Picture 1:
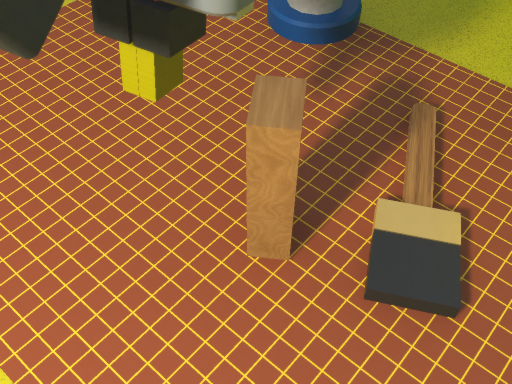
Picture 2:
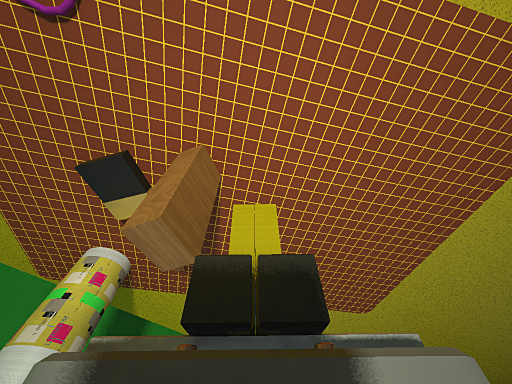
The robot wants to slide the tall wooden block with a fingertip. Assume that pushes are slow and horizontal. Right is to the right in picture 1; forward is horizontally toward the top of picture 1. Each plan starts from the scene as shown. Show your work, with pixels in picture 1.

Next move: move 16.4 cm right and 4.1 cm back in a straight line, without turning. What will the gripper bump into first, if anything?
Path of the gripper's tip: (153, 88) to (504, 148)
Height above the table: 11.7 cm to 11.7 cm
Nothing is in the way.
Answer: Nothing

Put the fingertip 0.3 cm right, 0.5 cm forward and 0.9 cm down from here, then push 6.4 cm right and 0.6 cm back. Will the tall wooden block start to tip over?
Center of mass: (274, 175)
Path: (164, 96) to (287, 105)
The push is 10.7 cm up, and the edge of the base is 1.3 cm past the center of mass.
Tipping takes table friction over about 0.1, and most tables have more.
Answer: Yes.
